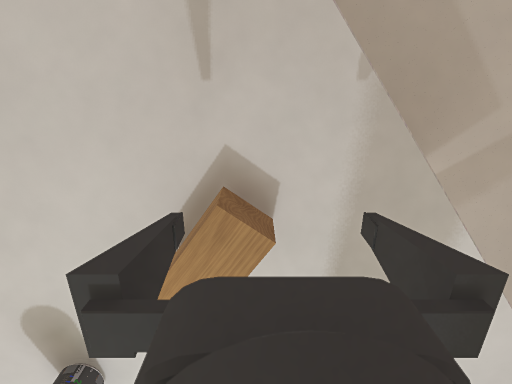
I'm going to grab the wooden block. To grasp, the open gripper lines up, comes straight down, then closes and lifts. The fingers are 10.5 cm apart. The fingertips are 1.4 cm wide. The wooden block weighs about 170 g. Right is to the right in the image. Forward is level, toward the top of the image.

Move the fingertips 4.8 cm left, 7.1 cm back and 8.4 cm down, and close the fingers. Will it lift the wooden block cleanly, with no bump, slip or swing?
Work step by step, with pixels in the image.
Open fingertips: (162, 249) and (271, 249)
Their height above the table: 1.1 cm
Way in: clear.
The fingers overlap it by 3.4 cm from their tips.
Width at the pads: 8.3 cm
Once gripped, the pads press on it about 15° from head-on.
Weight: about 170 g
Center of mass: (214, 255), 0.1 cm horizontally from the middle of where it's gripped
The pads can hold that.
Answer: Yes
